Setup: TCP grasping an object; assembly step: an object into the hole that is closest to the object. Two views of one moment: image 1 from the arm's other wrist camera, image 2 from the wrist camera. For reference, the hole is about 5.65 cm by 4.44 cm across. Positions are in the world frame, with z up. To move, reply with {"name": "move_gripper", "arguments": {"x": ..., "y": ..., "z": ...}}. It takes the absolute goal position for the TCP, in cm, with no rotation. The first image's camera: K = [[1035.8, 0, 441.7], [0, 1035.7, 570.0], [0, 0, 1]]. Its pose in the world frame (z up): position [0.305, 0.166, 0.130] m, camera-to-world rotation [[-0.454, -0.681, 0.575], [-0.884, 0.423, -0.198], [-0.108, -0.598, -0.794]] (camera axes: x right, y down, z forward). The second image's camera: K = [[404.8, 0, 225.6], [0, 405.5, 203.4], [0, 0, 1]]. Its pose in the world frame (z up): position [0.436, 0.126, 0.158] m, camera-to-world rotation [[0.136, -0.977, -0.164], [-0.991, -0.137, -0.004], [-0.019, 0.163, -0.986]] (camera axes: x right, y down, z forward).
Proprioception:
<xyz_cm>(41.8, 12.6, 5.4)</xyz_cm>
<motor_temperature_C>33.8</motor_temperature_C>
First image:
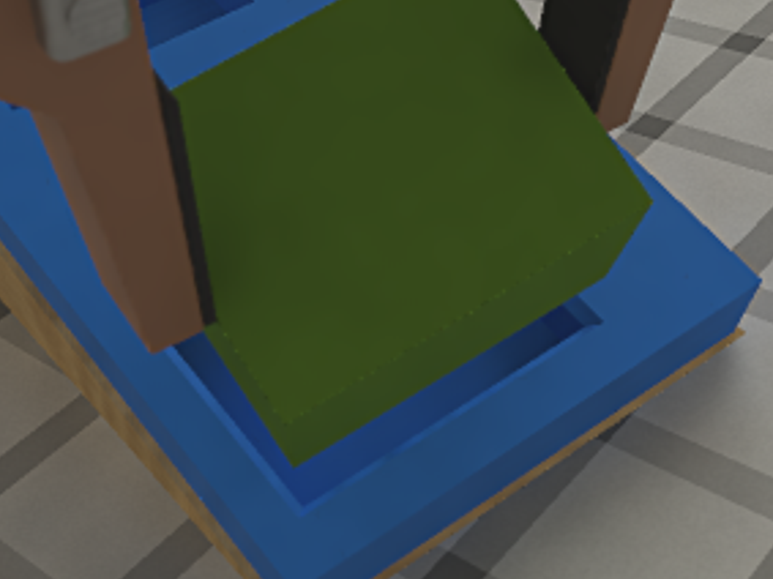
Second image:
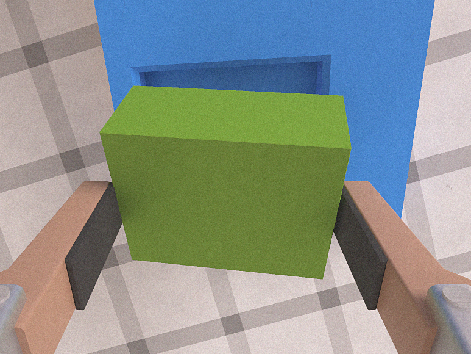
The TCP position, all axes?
(41.8, 12.6, 5.4)
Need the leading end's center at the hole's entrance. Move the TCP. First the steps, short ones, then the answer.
Now at (41.8, 12.6, 5.4)
Move by (0.6, 0.1, -1.4)
x: 41.8 + 0.6 = 42.4
y: 12.6 + 0.1 = 12.7
z: 5.4 - 1.4 = 4.0
Final answer: {"name": "move_gripper", "arguments": {"x": 42.4, "y": 12.7, "z": 4.0}}
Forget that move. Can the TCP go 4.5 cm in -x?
{"name": "move_gripper", "arguments": {"x": 37.3, "y": 12.6, "z": 5.4}}
